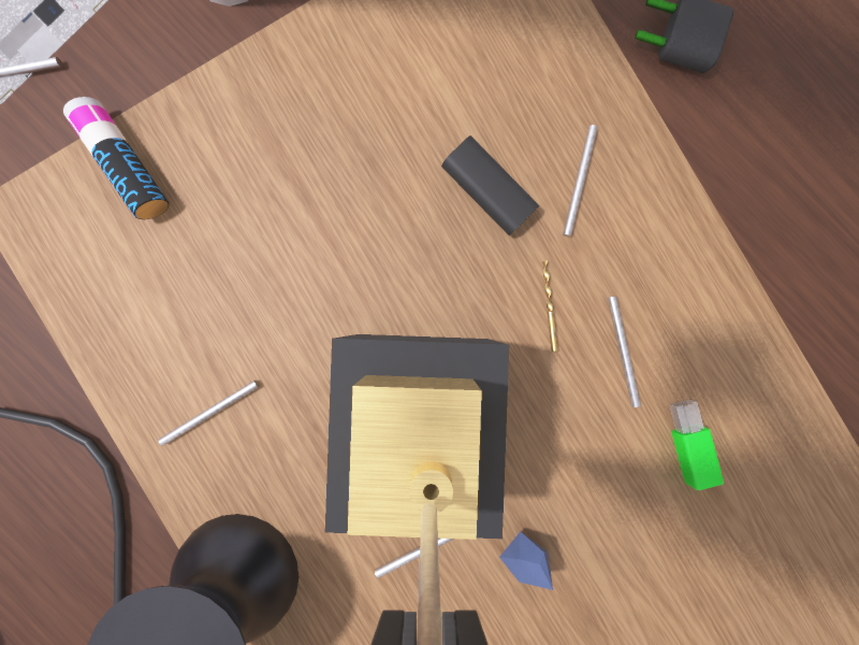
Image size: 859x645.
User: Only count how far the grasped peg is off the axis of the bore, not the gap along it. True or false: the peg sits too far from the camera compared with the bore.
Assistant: True
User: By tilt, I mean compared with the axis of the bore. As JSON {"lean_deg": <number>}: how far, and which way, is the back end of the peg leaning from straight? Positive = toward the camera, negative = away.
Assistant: {"lean_deg": -4}
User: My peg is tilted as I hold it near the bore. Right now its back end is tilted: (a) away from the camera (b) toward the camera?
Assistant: a
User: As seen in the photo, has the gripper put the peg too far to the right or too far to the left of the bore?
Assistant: It has put it too far to the left.
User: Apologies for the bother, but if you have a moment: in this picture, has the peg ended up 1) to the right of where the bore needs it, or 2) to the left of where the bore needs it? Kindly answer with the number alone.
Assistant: 2
